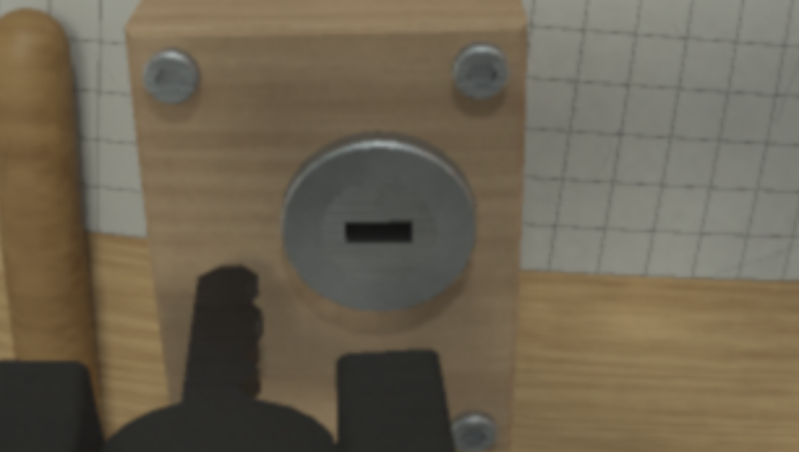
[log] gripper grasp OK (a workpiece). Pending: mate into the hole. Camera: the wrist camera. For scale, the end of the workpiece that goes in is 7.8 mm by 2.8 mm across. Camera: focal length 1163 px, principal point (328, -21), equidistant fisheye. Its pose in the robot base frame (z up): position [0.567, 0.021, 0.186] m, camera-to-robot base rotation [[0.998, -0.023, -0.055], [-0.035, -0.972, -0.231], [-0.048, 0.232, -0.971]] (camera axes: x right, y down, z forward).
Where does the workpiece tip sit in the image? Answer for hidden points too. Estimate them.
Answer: (232, 275)

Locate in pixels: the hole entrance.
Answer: (378, 232)

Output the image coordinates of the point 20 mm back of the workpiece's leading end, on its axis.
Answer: (227, 355)

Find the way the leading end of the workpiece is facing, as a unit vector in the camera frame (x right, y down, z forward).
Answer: [-0.05, -0.18, 0.98]

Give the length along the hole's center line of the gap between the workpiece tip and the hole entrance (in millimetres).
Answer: 3

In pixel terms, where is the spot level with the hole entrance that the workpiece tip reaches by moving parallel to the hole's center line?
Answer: (235, 261)

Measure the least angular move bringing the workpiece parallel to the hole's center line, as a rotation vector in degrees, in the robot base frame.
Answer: [7, -6, 0]

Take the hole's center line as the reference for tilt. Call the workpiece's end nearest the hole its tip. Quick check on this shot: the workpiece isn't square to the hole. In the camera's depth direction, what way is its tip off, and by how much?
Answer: Away from the camera, 8°

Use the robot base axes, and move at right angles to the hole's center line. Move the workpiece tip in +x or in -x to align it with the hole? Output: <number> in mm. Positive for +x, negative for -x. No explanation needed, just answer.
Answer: 18

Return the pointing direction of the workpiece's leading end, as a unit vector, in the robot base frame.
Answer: [-0.10, -0.05, -0.99]

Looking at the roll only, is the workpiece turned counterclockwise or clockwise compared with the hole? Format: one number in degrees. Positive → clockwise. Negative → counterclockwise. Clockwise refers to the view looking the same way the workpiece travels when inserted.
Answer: 1

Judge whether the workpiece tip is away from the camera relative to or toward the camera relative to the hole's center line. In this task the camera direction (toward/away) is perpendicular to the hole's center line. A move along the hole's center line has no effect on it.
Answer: Away

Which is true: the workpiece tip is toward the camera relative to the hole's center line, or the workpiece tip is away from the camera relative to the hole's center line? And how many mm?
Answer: 7 mm away

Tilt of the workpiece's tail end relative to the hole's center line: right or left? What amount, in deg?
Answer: 4° right

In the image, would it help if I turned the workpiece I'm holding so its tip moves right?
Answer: Yes
